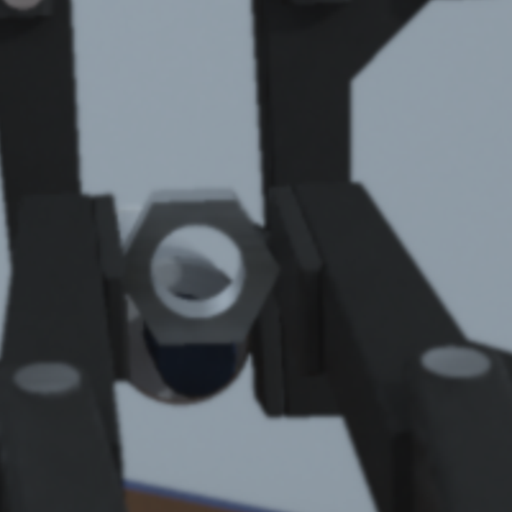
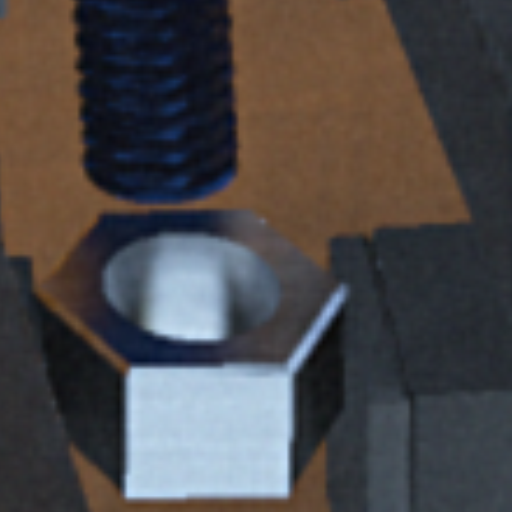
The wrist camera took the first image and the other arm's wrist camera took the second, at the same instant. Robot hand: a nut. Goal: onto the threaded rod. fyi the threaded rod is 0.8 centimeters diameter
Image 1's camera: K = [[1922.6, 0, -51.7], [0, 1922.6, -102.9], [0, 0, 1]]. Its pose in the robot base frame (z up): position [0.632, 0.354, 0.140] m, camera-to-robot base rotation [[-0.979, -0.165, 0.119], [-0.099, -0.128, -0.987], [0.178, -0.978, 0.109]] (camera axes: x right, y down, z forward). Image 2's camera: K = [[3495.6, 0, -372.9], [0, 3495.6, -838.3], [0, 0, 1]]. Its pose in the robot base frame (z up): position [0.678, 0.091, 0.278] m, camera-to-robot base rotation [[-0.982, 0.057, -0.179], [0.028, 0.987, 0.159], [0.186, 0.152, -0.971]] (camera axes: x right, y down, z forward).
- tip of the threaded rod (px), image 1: (196, 356)
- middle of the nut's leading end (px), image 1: (195, 256)
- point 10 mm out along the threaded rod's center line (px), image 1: (205, 371)
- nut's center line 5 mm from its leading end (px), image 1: (196, 267)
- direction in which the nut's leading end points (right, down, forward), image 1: [0.09, -0.01, 1.00]
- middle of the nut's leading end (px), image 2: (192, 285)
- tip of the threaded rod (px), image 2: (161, 170)
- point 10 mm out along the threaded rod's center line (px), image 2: (172, 355)
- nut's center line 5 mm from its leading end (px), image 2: (190, 375)
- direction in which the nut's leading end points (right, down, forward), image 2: [-0.03, -0.95, -0.30]
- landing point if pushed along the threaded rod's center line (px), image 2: (190, 261)
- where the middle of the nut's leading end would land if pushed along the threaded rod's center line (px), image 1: (193, 255)

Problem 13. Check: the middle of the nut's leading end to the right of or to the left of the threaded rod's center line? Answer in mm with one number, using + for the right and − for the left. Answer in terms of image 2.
1.2

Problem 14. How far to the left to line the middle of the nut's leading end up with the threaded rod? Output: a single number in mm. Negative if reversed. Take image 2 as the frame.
1.2

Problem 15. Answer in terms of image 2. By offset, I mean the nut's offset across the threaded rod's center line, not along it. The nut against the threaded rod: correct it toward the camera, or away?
away

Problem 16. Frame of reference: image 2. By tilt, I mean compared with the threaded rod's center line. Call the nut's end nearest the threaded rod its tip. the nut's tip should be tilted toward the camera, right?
no

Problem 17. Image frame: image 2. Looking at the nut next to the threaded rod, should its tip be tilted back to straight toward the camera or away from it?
Its tip should be tilted back away from the camera.

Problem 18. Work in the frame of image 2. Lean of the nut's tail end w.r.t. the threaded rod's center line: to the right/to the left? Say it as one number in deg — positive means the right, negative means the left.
-3.8

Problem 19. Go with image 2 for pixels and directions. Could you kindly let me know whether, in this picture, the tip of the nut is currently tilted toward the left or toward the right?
The tip is tilted toward the right.
